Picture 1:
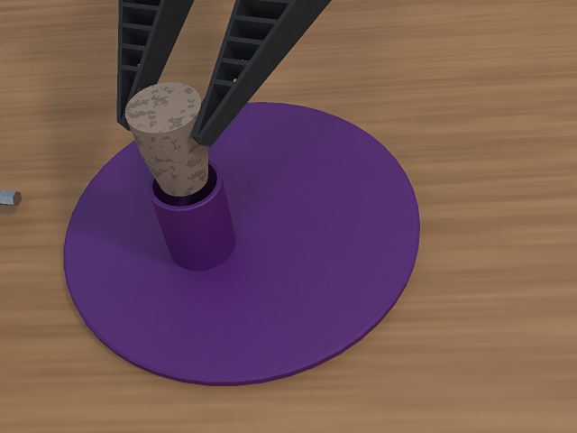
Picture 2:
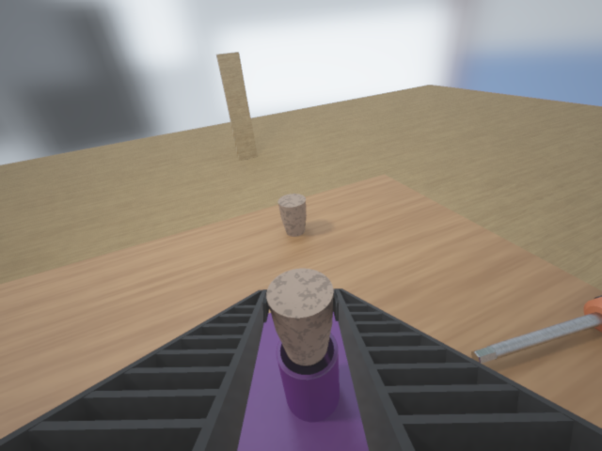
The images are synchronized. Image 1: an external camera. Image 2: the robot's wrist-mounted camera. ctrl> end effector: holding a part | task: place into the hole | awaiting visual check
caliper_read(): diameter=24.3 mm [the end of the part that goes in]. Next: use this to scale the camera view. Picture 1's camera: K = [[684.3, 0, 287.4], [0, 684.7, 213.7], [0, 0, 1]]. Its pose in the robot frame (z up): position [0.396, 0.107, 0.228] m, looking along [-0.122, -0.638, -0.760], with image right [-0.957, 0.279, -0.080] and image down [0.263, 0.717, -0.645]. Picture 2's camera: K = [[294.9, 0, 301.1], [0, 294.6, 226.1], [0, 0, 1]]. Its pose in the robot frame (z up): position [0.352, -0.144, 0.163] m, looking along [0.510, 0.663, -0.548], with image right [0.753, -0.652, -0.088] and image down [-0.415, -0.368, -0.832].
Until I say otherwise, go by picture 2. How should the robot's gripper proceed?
It's lined up and straight, so guide it straight in.
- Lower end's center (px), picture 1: (183, 177)
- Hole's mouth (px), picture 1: (184, 181)
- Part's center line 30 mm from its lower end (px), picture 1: (166, 117)
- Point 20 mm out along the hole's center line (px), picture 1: (173, 143)
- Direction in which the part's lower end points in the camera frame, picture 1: [0.08, 0.65, 0.76]
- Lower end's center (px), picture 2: (306, 345)
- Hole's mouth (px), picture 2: (306, 348)
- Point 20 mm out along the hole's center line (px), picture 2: (303, 319)
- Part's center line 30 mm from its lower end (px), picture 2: (300, 299)
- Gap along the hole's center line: 2.1 mm
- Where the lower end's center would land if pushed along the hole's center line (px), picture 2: (306, 348)
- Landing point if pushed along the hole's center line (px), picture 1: (184, 181)
